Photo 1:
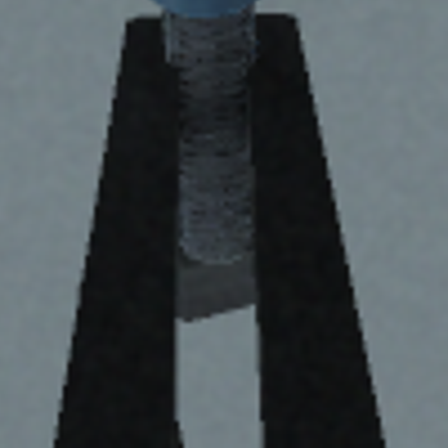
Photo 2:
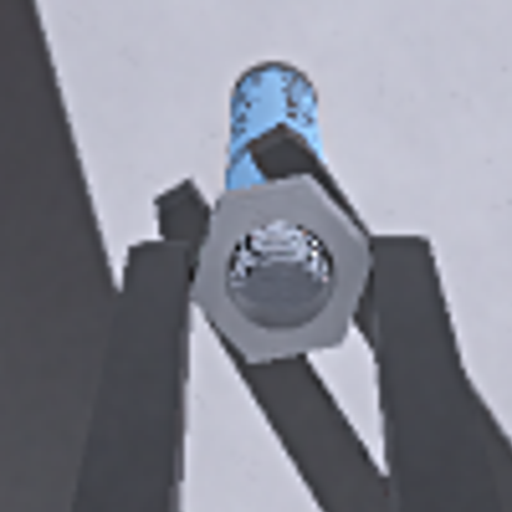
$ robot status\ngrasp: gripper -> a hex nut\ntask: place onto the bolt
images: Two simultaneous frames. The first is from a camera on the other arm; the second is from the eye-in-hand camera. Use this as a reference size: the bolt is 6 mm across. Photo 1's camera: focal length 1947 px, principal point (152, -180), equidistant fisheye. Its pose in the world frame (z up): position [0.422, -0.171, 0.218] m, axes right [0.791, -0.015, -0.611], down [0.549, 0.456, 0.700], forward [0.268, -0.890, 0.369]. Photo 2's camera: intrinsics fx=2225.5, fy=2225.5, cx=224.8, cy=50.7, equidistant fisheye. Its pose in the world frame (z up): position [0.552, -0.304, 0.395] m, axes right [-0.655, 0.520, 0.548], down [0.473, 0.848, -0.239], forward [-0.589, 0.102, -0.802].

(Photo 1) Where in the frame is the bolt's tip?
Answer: (219, 237)
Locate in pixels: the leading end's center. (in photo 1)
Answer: (198, 216)
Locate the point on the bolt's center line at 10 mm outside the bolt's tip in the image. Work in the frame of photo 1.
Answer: (225, 343)
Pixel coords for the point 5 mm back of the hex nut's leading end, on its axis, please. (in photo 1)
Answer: (201, 271)
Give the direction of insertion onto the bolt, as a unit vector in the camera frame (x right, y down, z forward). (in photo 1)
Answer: [-0.06, -0.89, -0.45]
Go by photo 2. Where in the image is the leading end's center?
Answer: (279, 257)
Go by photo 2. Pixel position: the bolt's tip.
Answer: (280, 304)
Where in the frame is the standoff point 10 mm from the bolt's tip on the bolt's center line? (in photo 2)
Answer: (282, 347)
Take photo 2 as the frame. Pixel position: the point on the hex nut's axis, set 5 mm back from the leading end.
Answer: (280, 277)
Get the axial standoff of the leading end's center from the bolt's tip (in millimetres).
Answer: 0.2
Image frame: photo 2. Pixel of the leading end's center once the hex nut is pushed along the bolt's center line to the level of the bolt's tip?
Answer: (279, 257)
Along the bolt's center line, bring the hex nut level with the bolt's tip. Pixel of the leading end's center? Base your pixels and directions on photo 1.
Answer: (197, 214)
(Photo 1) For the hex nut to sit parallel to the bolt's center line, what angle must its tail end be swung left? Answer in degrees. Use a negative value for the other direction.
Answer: 0
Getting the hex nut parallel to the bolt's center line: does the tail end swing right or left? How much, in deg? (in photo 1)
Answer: 0°
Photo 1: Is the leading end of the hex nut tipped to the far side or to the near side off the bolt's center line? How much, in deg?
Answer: 0°
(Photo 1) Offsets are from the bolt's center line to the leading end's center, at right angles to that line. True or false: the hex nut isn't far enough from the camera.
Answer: False
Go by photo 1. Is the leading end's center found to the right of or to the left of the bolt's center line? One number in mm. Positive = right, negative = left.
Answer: -1.4
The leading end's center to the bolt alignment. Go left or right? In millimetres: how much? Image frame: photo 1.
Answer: 1.4 mm right
